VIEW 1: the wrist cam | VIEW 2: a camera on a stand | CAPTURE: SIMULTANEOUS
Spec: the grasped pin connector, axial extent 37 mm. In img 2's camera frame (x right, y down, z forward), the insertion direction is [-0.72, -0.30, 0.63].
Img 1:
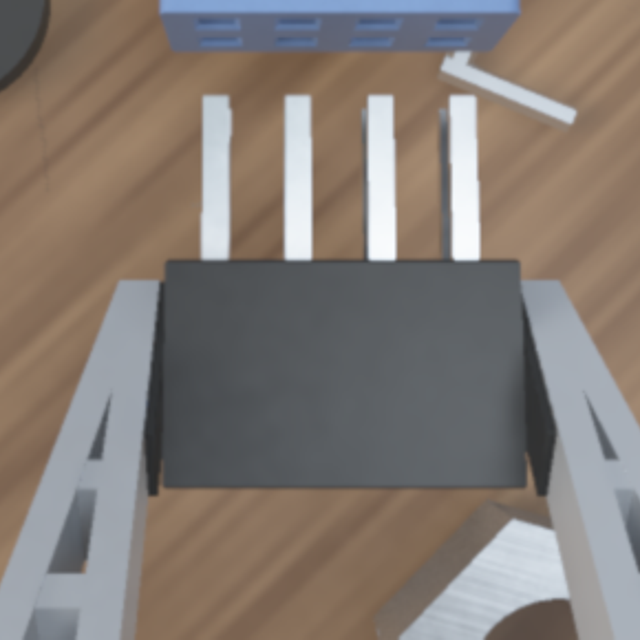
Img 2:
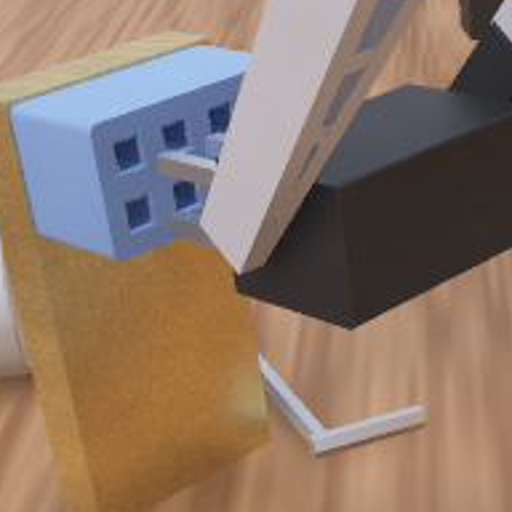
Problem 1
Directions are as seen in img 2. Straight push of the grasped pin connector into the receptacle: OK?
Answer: Yes. It's lined up and straight, so guide it straight in.
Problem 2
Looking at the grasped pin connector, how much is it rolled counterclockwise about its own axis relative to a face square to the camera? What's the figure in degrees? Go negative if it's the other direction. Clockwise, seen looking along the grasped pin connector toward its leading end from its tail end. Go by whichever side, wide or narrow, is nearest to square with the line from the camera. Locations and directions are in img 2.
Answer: 27.1
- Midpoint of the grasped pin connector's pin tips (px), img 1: (336, 105)
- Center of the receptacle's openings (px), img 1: (335, 33)
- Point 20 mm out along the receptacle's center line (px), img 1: (337, 229)
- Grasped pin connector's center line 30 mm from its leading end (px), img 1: (339, 409)
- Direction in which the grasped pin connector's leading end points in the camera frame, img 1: [0.00, -0.99, 0.16]
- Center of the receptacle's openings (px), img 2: (205, 157)
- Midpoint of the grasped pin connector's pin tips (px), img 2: (240, 164)
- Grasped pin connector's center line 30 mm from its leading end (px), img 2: (403, 204)
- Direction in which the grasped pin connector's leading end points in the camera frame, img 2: [-0.72, -0.30, 0.63]
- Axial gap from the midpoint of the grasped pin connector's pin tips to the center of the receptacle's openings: 7.5 mm
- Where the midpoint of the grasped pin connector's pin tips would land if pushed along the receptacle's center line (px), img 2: (204, 155)
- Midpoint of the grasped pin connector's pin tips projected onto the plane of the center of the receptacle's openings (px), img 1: (335, 32)
